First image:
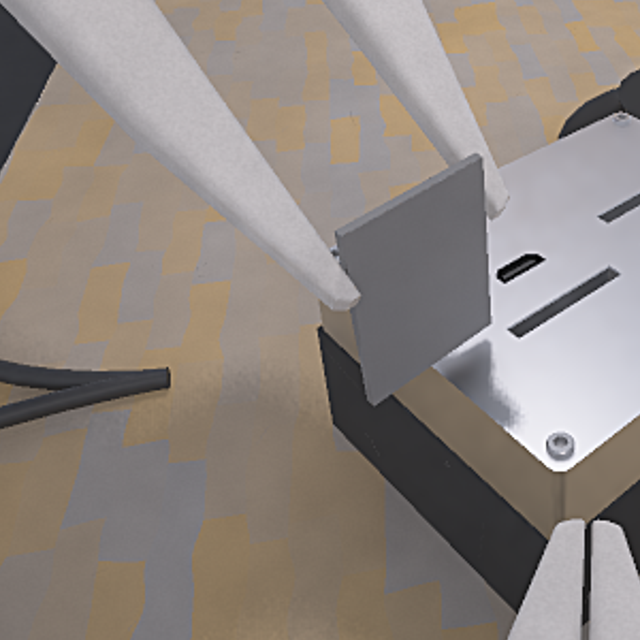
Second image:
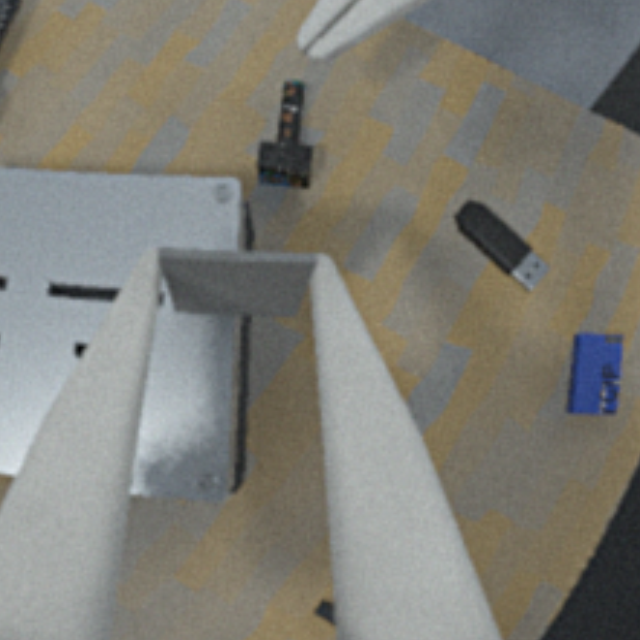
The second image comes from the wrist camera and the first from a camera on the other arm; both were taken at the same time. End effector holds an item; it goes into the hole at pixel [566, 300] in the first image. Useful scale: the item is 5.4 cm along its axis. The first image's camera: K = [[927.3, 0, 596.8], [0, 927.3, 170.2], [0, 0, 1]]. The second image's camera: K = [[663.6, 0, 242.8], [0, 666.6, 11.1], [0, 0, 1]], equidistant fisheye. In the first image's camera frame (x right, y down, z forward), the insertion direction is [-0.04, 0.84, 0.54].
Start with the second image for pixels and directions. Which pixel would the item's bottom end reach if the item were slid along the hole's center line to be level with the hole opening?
(236,313)
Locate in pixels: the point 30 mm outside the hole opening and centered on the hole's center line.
(74,273)
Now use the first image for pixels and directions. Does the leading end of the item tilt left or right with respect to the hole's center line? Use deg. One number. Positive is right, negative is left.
1
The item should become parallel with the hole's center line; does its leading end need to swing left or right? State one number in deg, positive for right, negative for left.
-1
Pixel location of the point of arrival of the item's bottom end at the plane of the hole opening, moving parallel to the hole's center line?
(432,369)
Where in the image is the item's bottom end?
(432,360)
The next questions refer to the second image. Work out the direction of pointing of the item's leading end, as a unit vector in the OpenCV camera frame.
[-0.02, 0.63, 0.77]
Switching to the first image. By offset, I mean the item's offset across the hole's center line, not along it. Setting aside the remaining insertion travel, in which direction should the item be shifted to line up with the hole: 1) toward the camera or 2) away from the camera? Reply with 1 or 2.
2
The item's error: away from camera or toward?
Toward the camera.
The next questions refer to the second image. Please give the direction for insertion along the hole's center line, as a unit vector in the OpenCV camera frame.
[0.07, 0.56, 0.82]
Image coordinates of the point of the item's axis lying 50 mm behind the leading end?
(237,261)
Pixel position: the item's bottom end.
(235,311)
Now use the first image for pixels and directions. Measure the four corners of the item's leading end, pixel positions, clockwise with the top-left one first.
(367,400), (485,319), (491,324), (373,407)
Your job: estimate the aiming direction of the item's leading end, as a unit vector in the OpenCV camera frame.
[-0.04, 0.76, 0.64]
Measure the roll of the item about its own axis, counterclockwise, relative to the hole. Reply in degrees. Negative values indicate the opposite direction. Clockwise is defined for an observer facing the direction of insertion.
1
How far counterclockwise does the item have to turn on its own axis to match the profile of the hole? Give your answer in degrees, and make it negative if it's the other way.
-1
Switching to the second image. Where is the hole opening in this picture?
(104,294)
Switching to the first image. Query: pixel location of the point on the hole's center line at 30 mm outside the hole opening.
(568,207)
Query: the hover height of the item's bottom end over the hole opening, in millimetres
3 mm
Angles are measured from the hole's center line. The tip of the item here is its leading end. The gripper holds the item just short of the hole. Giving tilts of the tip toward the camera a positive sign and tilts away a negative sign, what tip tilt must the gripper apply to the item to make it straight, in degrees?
+7°
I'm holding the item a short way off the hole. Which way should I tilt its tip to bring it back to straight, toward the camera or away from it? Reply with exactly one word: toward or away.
toward
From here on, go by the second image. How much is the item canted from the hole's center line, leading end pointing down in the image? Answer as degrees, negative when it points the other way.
5
